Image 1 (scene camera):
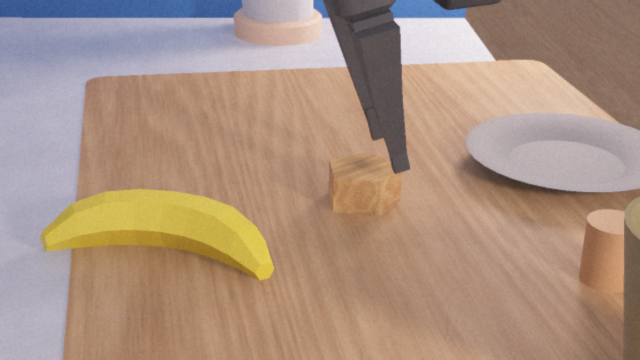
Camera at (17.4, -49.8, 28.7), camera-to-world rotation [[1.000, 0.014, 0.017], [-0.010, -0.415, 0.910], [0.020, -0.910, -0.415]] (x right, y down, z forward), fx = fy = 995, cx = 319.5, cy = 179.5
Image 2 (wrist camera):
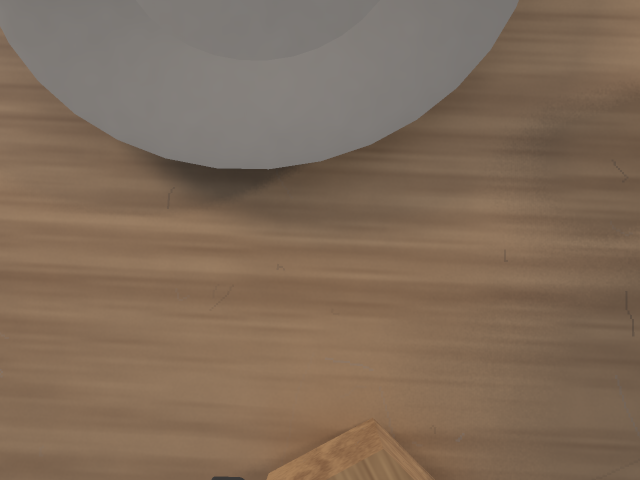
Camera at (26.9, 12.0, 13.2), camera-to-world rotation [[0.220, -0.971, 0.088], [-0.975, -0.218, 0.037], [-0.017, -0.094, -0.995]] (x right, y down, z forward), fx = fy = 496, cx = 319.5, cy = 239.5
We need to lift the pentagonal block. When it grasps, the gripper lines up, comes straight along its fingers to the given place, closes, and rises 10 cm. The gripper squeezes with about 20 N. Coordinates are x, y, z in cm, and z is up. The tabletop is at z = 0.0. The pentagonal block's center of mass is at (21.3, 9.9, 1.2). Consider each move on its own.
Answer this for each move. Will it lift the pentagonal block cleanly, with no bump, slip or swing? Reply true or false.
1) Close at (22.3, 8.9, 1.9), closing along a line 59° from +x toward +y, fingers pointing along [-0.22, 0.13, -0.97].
true
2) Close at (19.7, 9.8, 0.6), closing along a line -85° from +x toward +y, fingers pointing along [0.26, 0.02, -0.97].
true
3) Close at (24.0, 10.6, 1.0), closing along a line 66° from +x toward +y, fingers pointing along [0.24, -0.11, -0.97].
false
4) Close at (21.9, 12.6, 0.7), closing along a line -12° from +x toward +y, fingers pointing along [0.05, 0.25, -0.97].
false
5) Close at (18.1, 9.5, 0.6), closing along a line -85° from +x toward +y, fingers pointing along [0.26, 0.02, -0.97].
false
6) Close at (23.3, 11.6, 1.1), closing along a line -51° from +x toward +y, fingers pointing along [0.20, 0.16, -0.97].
true
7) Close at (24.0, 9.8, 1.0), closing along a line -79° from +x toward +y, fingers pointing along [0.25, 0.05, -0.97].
false
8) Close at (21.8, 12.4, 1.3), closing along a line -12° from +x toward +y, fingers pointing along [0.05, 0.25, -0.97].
false
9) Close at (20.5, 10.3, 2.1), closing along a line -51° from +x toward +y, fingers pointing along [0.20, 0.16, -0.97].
false
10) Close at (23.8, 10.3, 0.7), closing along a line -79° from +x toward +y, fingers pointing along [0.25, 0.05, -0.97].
false
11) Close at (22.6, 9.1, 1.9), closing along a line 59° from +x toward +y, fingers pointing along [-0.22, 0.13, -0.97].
true
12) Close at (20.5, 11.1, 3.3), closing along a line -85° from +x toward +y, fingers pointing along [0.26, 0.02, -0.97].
false
